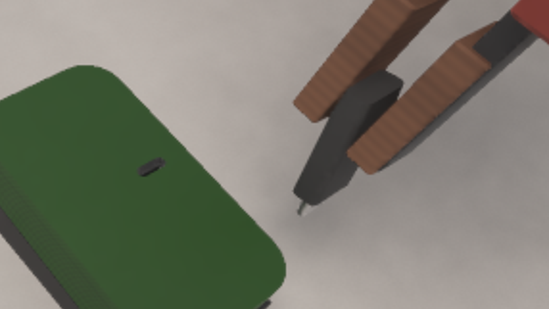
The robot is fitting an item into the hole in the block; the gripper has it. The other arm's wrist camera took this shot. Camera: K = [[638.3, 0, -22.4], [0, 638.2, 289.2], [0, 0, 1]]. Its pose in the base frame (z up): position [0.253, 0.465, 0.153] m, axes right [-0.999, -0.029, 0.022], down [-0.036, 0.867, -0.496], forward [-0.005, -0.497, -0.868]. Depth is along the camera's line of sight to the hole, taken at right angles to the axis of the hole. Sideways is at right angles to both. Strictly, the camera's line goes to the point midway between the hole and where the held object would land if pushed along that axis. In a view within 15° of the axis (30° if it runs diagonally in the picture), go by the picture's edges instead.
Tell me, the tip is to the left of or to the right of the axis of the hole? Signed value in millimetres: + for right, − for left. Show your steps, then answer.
Tip at [309, 207], hole at [151, 166]
Gap along the axis ≈ 2.0 mm
Pushed straight in, it lands at [304, 212]
Its miss has a component of 151.0 px right
Scale that way ≈ 4.02 px/mm
Offset = 151.0 / 4.02 = 37.6 mm
Answer: +37.6
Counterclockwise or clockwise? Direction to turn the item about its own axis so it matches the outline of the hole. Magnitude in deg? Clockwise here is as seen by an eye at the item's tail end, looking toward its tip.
0°
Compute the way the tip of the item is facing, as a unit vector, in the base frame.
[-0.08, 0.08, -0.99]
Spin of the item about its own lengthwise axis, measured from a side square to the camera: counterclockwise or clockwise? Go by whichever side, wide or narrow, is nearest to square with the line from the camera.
clockwise
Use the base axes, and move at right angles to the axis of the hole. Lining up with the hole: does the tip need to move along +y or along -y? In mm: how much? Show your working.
Move right ≈ -37.6 mm, along [-0.81, 0.58, -0.08]
Move to the far side ≈ -13.9 mm, along [-0.59, -0.81, 0.03]
y: -37.6 × 0.58 + -13.9 × -0.81 = -10.5 mm
Answer: -y, 10.5 mm
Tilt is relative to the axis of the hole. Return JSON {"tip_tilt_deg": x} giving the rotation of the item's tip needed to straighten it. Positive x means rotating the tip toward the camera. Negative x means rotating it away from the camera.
{"tip_tilt_deg": -3}
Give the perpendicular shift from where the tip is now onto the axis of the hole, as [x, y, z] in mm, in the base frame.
[38.5, -10.7, 2.6]
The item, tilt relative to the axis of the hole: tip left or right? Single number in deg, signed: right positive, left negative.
+11
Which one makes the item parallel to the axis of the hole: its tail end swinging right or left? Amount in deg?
right, 11°
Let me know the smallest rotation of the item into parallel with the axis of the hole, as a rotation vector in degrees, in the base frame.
[-9, -7, 0]
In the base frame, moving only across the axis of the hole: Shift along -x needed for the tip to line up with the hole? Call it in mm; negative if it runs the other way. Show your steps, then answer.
Move right ≈ -37.6 mm, along [-0.81, 0.58, -0.08]
Move to the far side ≈ -13.9 mm, along [-0.59, -0.81, 0.03]
x: -37.6 × -0.81 + -13.9 × -0.59 = 38.7 mm
Answer: -38.7
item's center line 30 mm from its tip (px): [361, 112]
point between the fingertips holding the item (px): [349, 127]
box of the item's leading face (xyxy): [295, 198, 322, 216]
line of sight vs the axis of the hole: 41°
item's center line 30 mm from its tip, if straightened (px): [386, 128]
